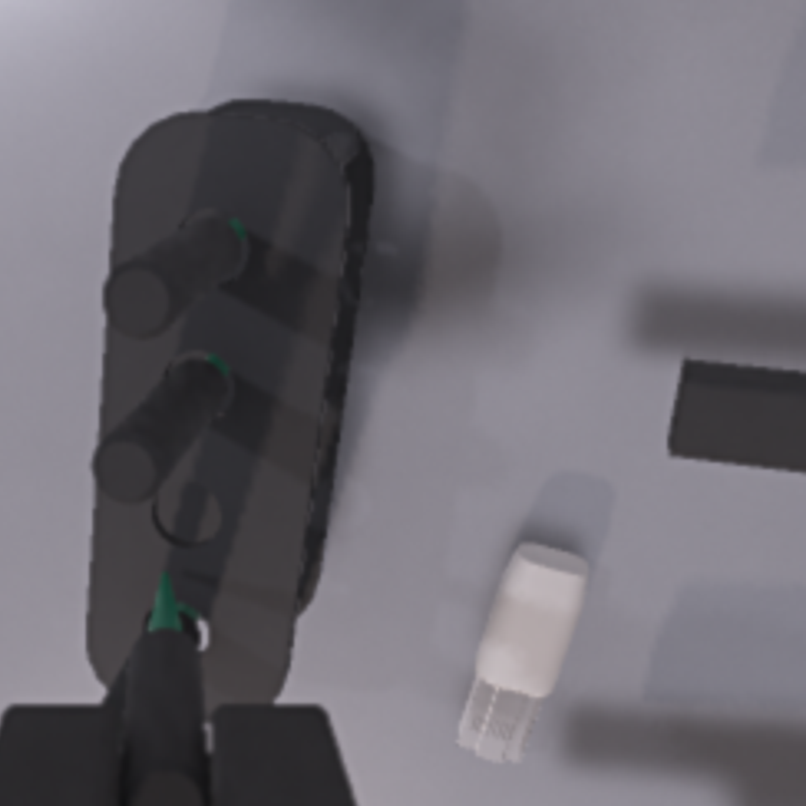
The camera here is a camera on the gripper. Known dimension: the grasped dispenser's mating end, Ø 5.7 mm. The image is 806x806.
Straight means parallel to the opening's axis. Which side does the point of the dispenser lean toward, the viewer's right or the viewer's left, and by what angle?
The viewer's left, 13°

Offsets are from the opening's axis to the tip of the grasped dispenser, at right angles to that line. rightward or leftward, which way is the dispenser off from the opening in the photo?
leftward

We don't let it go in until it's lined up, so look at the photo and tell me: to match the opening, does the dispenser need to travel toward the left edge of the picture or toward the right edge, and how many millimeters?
Toward the right edge, 2.3 mm

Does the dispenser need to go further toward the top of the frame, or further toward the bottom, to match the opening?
Further toward the top

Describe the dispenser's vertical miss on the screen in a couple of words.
Too far down

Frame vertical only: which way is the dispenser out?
Toward the bottom

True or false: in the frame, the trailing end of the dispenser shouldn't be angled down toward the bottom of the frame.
False

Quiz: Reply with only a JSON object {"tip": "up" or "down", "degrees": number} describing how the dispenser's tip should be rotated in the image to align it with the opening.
{"tip": "up", "degrees": 6}
